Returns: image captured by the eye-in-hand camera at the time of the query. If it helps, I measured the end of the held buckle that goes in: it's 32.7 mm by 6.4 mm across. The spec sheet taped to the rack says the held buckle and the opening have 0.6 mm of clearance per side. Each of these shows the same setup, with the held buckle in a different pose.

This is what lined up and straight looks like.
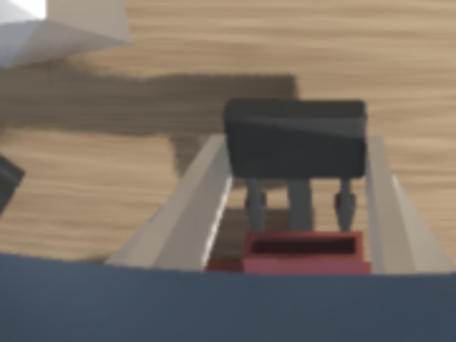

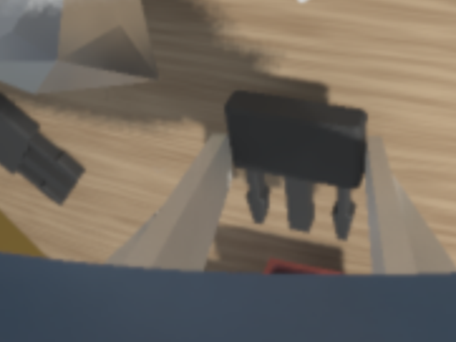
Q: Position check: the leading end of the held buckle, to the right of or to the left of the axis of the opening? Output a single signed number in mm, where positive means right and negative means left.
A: -2.8

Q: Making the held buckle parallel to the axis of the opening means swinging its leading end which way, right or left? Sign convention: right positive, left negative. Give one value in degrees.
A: 2

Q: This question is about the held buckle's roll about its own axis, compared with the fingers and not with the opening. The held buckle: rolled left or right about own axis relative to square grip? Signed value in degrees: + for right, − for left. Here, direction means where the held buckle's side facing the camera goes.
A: -13

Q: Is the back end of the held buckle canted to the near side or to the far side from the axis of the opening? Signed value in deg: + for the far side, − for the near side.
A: -1

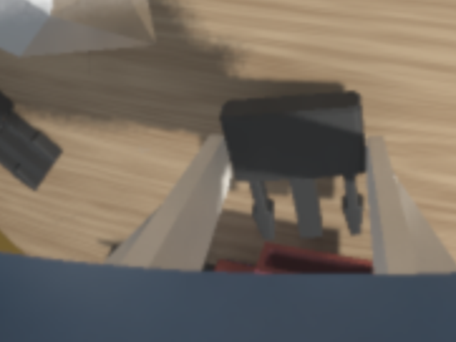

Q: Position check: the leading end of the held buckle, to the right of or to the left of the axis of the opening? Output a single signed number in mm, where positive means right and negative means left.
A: -1.5

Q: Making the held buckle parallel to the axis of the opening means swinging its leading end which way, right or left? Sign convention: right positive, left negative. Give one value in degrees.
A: -5

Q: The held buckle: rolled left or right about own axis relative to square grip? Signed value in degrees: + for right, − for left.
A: 0

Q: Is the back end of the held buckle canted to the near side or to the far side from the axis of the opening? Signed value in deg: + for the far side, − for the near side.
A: 6
